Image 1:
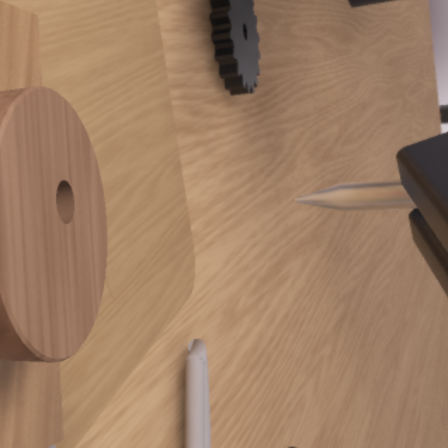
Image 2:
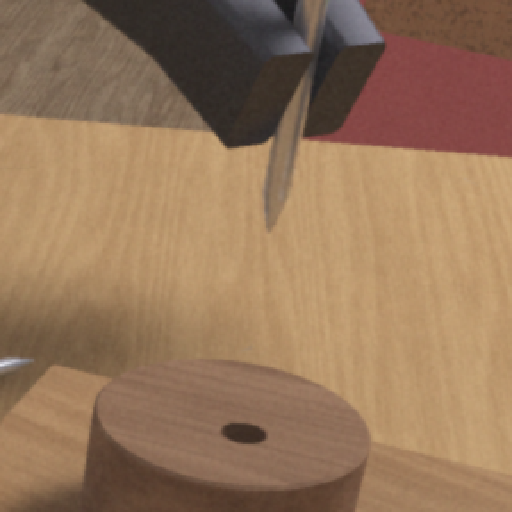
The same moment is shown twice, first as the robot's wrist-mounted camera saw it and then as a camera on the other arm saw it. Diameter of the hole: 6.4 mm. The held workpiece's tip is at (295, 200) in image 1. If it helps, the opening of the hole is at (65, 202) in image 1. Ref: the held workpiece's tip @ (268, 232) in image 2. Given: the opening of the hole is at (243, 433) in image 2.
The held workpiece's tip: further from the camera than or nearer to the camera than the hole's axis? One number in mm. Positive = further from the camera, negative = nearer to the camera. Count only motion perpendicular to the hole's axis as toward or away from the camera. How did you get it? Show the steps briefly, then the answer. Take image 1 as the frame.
Image 1: leading end at (295, 200), hole at (65, 202)
Image 2: leading end at (268, 232), hole at (243, 433)
Let g be the gap along the axis, d the offset away from image 1's camera, and s the offset downward in image 1
s ≈ 1.7 mm
In image 1 it looks 28.4 mm out along the axis: 0.92 g + 0.4 d = 28.4
In image 2 it looks 26.6 mm out along the axis: 0.89 g - 0.46 d + 0.08 s = 26.6
Solving: g = 30.4 mm, d = 1.2 mm
Answer: 1.2
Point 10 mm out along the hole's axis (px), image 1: (133, 197)
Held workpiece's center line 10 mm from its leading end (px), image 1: (385, 195)
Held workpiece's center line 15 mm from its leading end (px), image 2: (290, 121)
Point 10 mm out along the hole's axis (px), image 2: (256, 370)
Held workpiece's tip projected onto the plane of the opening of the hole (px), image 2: (229, 433)
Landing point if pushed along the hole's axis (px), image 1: (69, 213)
